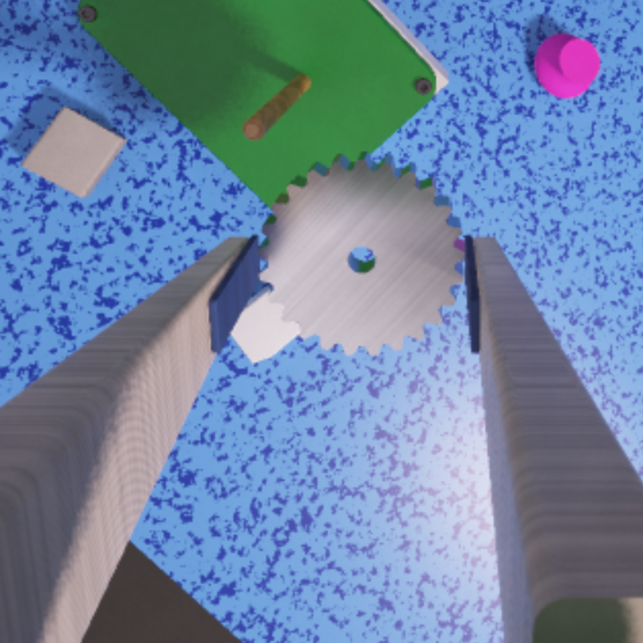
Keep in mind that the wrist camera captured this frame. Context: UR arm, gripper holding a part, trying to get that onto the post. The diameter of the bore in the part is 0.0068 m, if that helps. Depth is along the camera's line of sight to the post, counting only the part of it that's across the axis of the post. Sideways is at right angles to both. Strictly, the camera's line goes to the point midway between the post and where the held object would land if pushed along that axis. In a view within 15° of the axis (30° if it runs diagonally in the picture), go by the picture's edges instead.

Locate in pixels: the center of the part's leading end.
(364, 247)
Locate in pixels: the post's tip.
(252, 130)
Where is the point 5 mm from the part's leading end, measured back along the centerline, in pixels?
(362, 256)
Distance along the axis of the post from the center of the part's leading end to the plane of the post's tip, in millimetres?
7.6 mm
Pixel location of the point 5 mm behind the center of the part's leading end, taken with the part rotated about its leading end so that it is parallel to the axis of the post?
(362, 257)
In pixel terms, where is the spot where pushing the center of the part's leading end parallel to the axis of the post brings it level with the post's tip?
(368, 234)
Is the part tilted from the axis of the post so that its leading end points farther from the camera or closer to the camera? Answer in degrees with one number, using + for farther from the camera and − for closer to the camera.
2
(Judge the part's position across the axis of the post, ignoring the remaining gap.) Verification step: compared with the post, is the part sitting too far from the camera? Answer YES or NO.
YES
